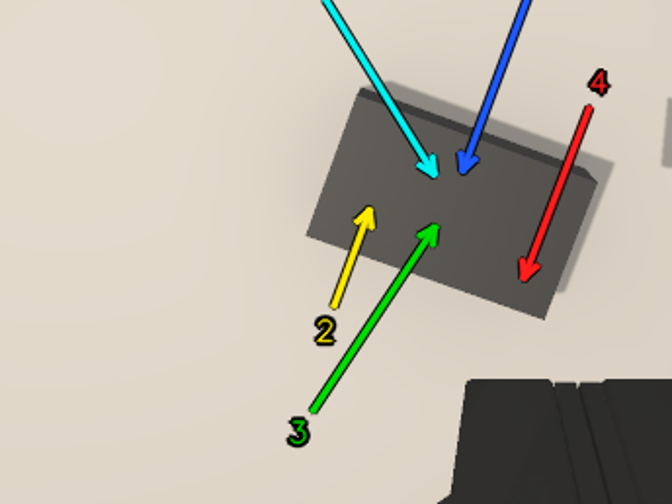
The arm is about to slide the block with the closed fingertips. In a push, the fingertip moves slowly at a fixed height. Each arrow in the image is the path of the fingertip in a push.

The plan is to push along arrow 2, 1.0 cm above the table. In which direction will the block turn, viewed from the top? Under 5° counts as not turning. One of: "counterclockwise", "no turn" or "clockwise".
clockwise
